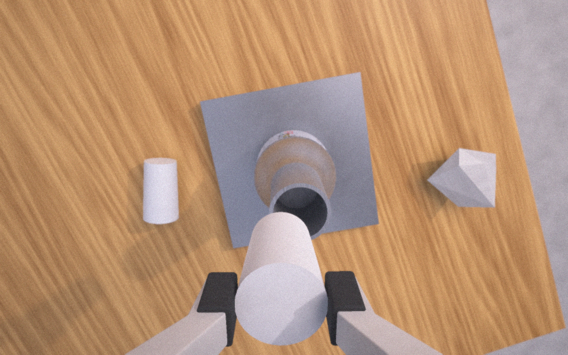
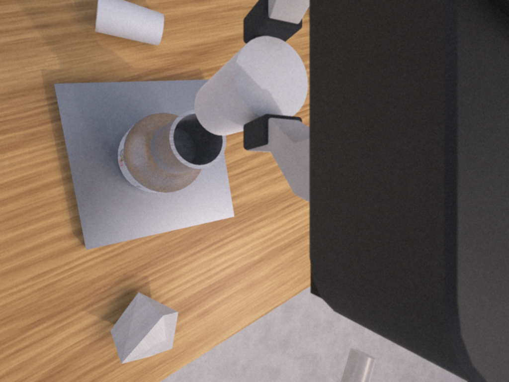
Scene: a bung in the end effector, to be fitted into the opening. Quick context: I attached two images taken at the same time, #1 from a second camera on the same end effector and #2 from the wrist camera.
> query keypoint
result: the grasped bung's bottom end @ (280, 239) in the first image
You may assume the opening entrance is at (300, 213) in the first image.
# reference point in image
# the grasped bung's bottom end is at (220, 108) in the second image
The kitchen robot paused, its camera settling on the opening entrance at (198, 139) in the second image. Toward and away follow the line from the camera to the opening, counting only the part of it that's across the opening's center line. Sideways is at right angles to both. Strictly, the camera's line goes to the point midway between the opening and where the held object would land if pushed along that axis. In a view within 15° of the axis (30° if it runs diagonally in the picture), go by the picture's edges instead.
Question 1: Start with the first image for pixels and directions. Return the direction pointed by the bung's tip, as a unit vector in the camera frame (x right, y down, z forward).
[-0.01, -0.25, 0.97]

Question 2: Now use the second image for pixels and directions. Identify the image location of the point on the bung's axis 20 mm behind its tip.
(239, 97)

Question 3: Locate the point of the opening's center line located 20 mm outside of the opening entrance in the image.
(212, 133)

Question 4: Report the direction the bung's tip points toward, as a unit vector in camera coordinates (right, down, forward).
[-0.46, 0.00, 0.89]

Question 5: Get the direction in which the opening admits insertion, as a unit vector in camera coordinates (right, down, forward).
[-0.46, 0.00, 0.89]

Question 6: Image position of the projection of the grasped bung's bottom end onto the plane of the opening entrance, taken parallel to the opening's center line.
(198, 120)

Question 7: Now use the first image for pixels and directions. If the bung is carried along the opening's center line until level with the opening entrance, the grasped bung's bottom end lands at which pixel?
(280, 214)
